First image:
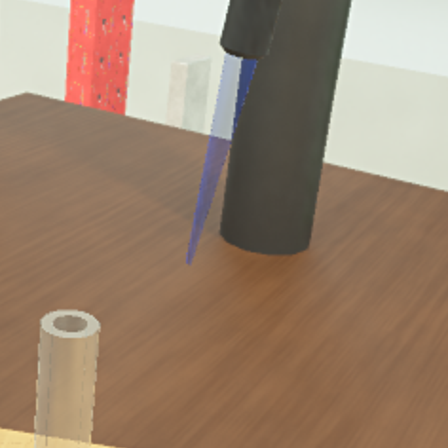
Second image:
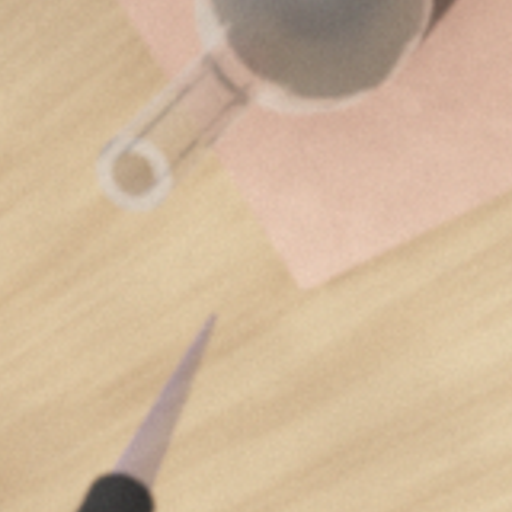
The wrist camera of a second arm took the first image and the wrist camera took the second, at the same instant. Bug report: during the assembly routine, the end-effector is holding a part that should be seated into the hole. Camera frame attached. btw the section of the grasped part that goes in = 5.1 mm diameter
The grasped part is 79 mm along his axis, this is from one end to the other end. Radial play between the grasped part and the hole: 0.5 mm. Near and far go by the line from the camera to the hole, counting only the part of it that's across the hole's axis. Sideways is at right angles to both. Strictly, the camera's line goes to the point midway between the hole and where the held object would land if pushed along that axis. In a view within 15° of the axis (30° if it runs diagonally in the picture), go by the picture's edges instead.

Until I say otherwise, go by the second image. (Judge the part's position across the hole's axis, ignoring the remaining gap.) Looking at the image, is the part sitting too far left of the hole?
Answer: No

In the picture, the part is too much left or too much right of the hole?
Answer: Too much right

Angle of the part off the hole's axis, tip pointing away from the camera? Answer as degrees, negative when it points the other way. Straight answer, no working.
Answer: -1.0

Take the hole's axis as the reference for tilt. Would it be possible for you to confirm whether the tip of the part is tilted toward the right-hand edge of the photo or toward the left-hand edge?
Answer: It is tilted toward the left-hand edge.

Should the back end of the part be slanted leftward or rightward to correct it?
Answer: It should be slanted leftward.
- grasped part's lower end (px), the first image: (188, 263)
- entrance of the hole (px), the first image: (70, 323)
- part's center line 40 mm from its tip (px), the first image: (247, 32)
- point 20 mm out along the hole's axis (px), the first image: (77, 215)
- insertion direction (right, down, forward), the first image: [-0.07, 0.93, 0.35]
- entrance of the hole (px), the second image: (133, 174)
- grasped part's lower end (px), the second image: (213, 316)
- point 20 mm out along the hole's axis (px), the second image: (68, 239)
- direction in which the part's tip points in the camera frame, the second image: [0.37, -0.64, 0.67]
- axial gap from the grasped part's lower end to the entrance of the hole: 12.2 mm
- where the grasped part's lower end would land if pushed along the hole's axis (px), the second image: (248, 274)
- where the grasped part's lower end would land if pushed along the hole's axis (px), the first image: (181, 327)

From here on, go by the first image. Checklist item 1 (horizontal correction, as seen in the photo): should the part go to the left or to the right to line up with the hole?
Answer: Left

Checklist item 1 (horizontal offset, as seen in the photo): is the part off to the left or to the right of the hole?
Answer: Right

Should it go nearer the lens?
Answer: Yes

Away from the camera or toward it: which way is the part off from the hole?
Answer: away
